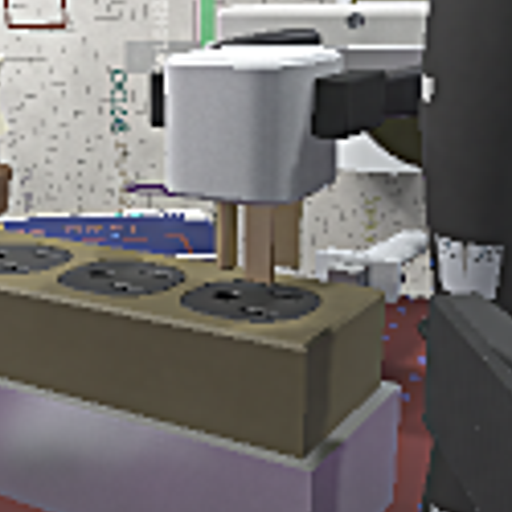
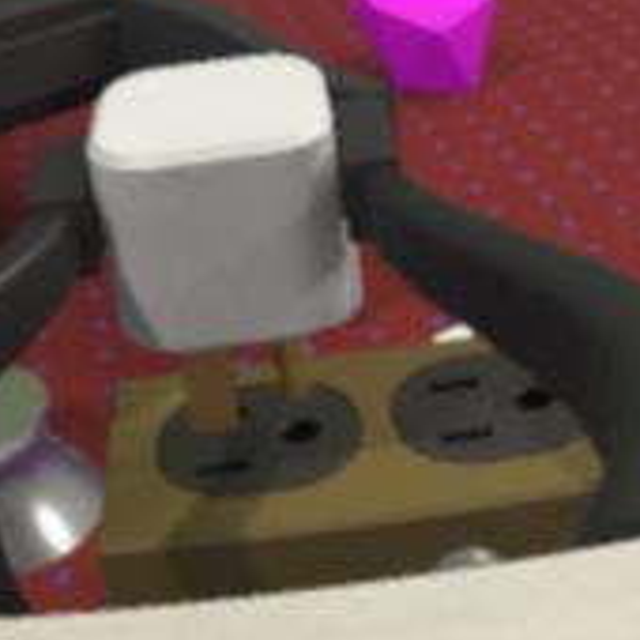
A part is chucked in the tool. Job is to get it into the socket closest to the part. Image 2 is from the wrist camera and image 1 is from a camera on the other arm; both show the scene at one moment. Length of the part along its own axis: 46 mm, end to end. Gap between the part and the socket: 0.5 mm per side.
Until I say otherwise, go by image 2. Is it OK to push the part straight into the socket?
Yes. It's lined up and straight, so slide it straight in.
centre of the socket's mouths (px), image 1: (250, 299)
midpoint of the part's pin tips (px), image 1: (250, 271)
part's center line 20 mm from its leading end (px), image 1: (251, 179)
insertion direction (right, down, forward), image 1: [0.03, 0.95, 0.32]
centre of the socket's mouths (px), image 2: (258, 435)
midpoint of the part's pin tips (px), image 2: (252, 399)
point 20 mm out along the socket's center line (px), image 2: (240, 317)
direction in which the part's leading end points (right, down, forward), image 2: [0.14, 0.93, 0.35]
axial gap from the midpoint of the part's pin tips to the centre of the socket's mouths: 6 mm
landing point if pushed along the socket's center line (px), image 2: (258, 435)
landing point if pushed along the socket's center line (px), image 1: (250, 299)
